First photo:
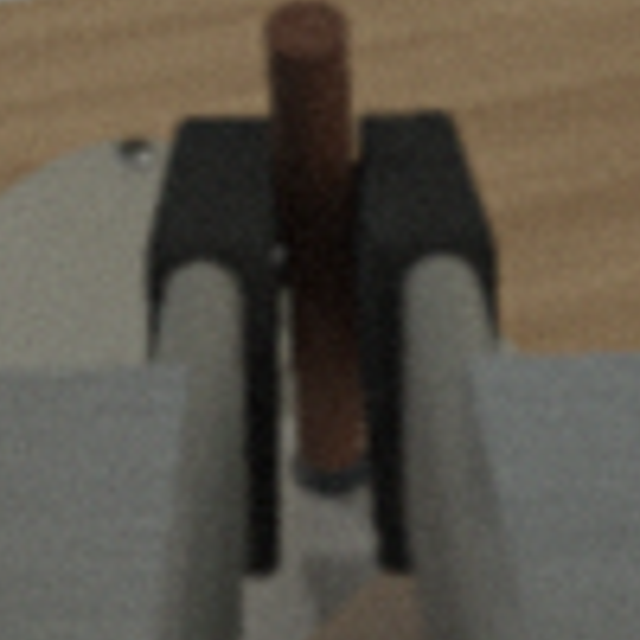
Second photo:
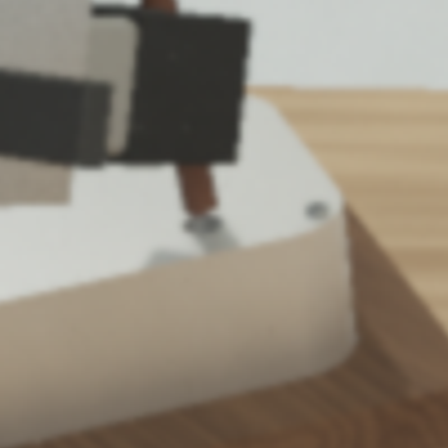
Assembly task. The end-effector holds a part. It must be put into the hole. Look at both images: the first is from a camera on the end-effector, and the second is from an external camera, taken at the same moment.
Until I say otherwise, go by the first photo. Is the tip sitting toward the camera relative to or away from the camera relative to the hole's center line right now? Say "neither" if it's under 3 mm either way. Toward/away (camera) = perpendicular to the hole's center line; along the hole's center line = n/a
neither
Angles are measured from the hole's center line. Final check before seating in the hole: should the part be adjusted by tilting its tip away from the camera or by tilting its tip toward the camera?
It should be adjusted by tilting its tip 4° toward the camera.
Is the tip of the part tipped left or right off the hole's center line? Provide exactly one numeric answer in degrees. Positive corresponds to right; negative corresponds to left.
3
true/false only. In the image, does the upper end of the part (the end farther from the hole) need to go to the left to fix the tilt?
false
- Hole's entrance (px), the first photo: x=329, y=466
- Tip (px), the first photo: x=329, y=442
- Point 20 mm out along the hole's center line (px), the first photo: x=332, y=295
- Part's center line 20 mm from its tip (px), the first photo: x=320, y=281
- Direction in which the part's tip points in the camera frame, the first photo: [0.04, 0.73, 0.69]
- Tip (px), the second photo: x=201, y=207
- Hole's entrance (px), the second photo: x=202, y=224
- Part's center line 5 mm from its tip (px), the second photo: x=195, y=179
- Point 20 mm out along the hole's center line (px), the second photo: x=189, y=107
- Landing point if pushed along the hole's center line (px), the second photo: x=203, y=223
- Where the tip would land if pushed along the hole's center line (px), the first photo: x=328, y=465
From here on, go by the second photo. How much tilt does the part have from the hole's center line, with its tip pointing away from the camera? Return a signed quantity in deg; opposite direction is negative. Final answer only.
2
